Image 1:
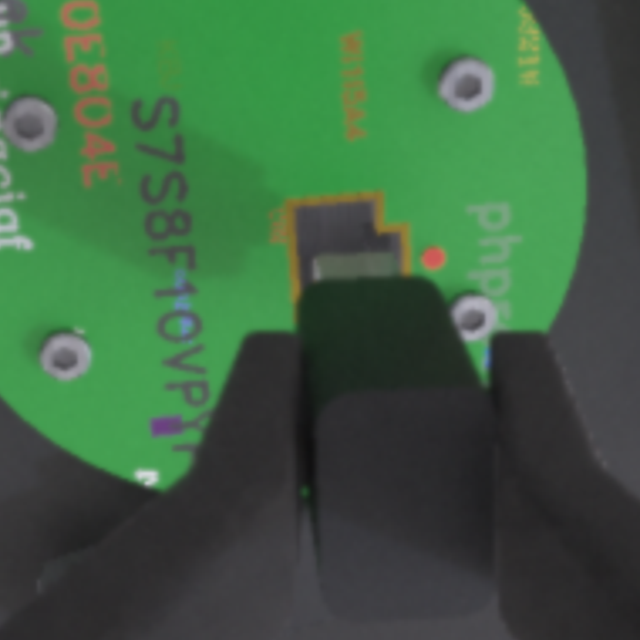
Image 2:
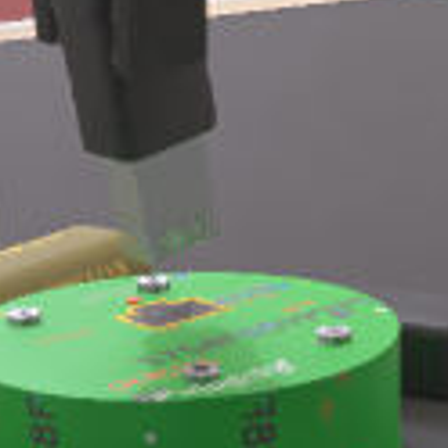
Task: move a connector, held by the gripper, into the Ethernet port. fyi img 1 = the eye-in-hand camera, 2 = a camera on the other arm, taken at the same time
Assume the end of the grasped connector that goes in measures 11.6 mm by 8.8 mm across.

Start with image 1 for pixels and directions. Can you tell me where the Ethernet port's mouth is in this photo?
(338, 265)

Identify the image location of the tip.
(355, 318)

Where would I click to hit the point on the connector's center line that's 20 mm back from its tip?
(376, 394)

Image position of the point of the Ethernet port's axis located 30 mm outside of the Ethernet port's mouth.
(376, 435)

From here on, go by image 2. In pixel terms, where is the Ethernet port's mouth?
(173, 313)

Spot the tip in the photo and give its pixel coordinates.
(171, 245)

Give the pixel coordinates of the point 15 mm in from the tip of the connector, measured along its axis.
(151, 138)

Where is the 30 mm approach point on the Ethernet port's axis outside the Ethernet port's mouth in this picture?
(162, 89)

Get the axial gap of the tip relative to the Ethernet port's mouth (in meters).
0.009

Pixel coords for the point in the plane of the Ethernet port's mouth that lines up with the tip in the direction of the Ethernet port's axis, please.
(175, 311)

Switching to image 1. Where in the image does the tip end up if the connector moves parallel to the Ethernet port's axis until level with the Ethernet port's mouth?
(344, 272)

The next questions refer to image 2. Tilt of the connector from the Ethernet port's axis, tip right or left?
right

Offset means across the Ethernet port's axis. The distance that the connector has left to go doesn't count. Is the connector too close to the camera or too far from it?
Too far

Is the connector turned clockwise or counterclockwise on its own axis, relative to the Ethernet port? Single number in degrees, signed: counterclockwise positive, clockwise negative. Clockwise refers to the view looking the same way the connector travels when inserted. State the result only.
-2.4

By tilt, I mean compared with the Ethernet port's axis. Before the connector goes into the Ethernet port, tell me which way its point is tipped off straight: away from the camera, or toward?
Away

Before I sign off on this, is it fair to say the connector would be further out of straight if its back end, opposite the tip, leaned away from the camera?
No

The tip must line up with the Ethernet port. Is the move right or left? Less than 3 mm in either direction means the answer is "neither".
neither

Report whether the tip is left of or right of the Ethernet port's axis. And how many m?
0.000 m
